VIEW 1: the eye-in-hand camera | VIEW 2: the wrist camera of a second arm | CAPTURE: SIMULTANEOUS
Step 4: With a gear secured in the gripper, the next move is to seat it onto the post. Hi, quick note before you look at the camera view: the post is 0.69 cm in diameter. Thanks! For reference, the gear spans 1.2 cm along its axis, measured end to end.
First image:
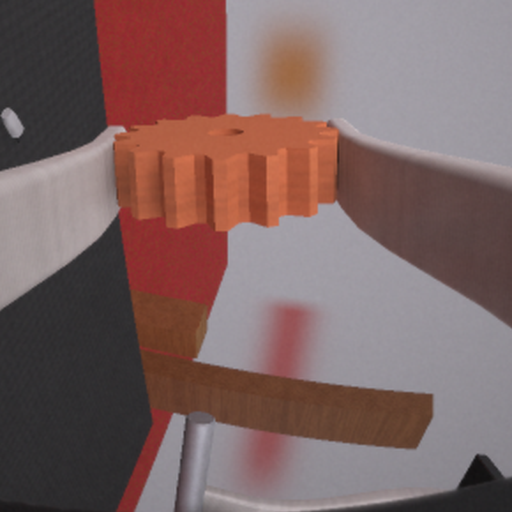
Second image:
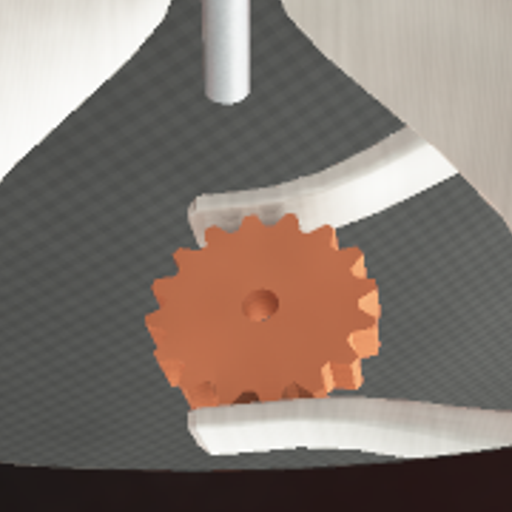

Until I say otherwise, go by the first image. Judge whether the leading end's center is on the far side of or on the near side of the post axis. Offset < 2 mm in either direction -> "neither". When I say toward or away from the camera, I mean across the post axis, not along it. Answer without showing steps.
Near side
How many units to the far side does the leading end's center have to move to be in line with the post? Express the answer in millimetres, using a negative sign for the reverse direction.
5.5
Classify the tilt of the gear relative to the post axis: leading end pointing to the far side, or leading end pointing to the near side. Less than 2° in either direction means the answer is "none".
Far side
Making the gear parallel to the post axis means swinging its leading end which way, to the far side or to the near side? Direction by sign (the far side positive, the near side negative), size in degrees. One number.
-9.6
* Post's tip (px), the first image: [200, 417]
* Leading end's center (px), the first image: [227, 191]
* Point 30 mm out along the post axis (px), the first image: [216, 300]
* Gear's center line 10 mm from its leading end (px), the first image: [225, 143]
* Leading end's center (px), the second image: [260, 304]
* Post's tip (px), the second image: [227, 91]
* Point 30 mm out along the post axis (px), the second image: [229, 222]
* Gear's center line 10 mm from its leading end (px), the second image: [267, 327]
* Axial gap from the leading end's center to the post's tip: 54.8 mm
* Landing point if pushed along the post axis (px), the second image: [262, 88]
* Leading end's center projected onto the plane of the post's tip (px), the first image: [197, 429]
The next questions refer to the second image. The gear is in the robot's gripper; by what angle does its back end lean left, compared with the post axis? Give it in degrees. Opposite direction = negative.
-9.0
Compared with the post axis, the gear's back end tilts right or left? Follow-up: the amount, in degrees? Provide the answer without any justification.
Right, 9.0°
